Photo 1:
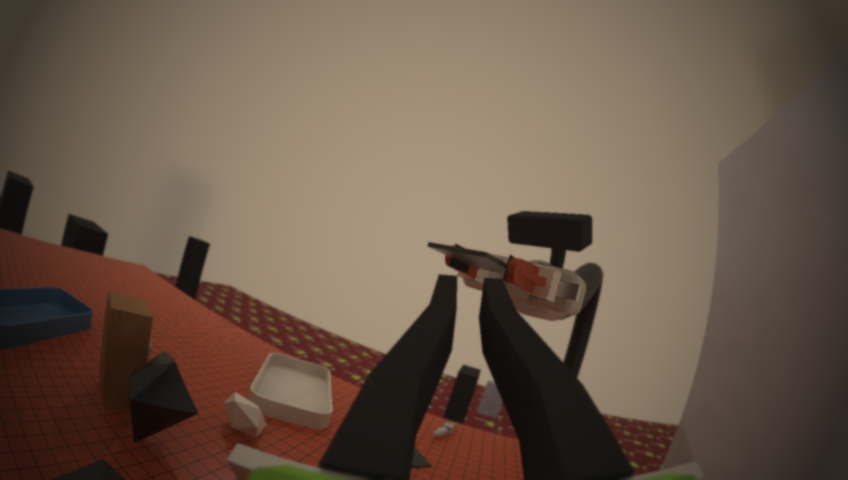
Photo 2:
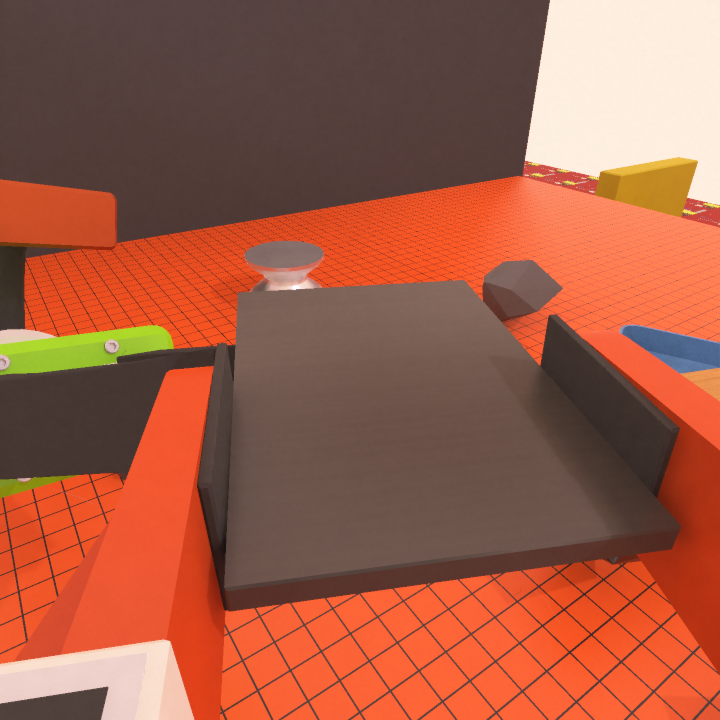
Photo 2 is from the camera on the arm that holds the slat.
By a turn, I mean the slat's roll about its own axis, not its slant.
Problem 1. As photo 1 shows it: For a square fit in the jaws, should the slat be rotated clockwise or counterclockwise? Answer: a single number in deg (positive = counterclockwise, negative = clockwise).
-2

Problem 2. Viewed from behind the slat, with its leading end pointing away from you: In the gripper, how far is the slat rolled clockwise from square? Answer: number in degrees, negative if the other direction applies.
+2

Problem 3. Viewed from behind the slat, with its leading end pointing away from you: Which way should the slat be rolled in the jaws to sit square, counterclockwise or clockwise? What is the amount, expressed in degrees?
2° counterclockwise
